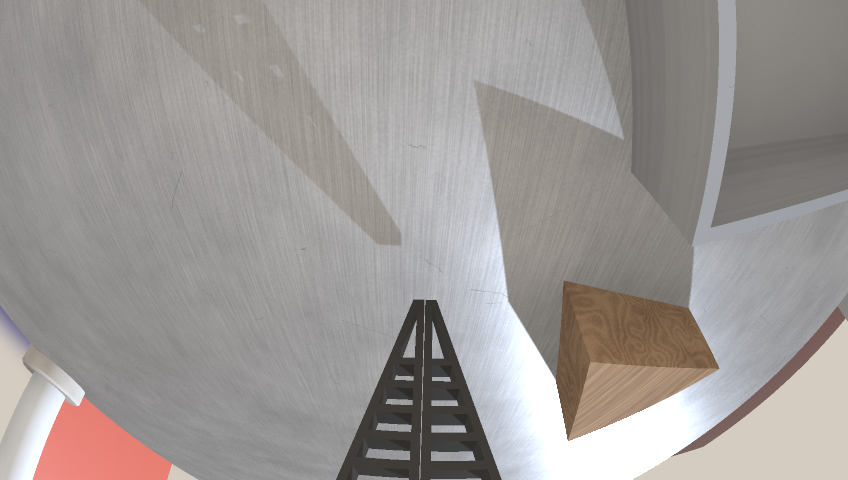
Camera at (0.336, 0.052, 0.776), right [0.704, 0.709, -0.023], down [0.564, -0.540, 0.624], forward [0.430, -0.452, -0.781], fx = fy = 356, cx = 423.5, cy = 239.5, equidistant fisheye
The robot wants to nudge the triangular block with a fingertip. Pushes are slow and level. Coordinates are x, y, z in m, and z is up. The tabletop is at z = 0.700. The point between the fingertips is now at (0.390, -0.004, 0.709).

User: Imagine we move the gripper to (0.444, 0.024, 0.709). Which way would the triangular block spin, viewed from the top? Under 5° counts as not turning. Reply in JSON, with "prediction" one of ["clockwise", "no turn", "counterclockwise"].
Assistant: {"prediction": "clockwise"}
